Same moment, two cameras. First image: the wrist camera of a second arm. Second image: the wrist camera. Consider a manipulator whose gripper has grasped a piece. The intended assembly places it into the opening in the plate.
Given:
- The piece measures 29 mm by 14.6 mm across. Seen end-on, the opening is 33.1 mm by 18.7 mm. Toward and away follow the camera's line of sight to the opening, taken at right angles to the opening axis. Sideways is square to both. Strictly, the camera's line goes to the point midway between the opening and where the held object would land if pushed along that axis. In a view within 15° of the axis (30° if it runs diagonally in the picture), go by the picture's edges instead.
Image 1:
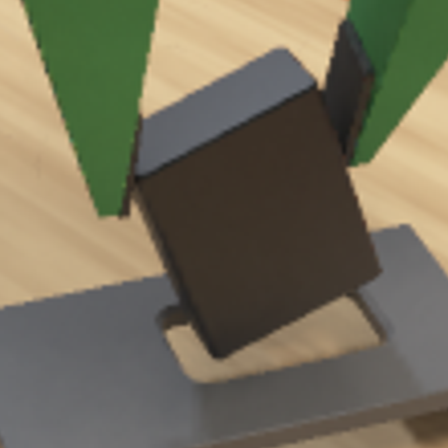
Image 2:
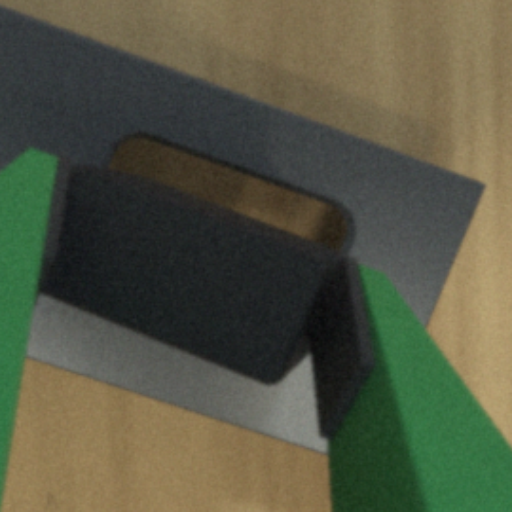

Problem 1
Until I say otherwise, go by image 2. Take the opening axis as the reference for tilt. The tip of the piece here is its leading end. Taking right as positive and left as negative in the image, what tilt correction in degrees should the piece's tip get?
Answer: -8°

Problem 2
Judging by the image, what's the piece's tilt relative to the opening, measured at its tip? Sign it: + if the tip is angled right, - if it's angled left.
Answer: 8°

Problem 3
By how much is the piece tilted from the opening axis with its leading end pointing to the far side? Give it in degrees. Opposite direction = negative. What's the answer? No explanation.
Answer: 19

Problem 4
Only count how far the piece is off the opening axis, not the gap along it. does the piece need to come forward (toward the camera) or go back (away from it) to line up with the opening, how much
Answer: forward, 2 mm

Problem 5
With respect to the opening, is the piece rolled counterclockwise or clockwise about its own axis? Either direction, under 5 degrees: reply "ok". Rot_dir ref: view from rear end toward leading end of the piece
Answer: ok
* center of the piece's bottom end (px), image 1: (283, 297)
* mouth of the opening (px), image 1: (274, 325)
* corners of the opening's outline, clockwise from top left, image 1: (155, 312), (348, 271), (395, 338), (195, 382)
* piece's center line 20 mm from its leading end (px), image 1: (243, 193)
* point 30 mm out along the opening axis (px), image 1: (284, 157)
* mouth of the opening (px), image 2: (216, 240)
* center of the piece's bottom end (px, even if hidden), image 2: (221, 266)
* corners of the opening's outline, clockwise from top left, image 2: (123, 132), (357, 215), (305, 343), (73, 265)
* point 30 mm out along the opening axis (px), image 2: (251, 299)
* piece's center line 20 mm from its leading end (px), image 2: (196, 270)
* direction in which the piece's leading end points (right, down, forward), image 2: [0.18, -0.01, 0.98]
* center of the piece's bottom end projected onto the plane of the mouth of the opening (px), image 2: (214, 255)
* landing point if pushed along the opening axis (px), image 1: (281, 331)
